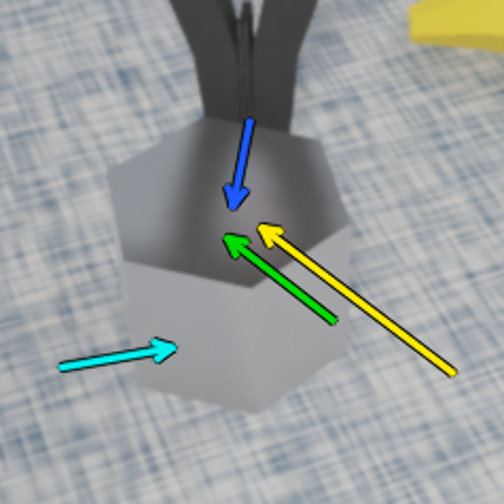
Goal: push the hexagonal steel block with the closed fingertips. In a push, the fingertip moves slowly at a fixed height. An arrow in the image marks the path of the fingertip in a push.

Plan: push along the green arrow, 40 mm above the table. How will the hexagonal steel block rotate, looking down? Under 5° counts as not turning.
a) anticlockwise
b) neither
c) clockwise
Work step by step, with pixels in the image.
The push goes from (333, 320) to (227, 238).
In the image, it goes mostly left.
The center of mass is at (230, 263). Projected to the push's height, it's at (226, 212).
The push's line passes below the center of mass.
Pushing left, below the center of mass, turns it clockwise.
Answer: c
